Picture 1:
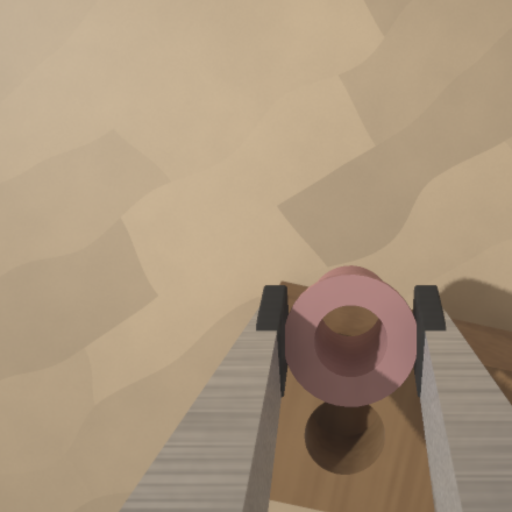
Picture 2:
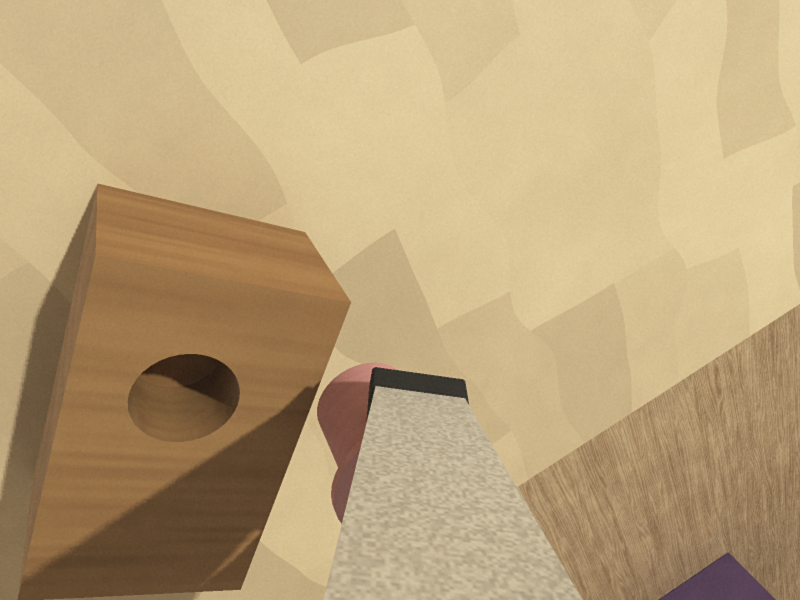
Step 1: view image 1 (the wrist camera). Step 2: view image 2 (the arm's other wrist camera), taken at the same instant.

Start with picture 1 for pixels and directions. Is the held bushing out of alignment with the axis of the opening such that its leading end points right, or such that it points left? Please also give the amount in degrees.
0.0°
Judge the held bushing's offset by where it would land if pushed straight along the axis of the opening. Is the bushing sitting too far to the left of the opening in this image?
No
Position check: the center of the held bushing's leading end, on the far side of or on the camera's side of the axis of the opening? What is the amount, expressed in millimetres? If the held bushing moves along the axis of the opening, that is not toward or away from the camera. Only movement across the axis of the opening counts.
42.7 mm to the camera's side
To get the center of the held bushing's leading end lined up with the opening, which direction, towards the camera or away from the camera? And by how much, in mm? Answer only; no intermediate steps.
42.7 mm away
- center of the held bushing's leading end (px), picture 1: (350, 306)
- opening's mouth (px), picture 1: (344, 436)
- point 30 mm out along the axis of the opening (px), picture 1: (344, 495)
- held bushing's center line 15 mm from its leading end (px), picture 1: (350, 322)
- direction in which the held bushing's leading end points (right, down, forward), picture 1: [0.00, -0.08, 1.00]
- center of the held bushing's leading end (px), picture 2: (363, 403)
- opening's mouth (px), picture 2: (185, 399)
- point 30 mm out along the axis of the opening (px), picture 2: (200, 488)
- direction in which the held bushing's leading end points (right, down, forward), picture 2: [-0.37, -0.46, 0.81]
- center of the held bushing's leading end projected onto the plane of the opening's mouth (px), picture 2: (356, 390)
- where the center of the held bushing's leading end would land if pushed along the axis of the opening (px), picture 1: (350, 300)
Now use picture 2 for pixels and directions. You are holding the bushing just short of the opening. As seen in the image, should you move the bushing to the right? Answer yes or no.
No
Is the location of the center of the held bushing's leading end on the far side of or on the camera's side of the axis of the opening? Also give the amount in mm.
16.4 mm to the far side
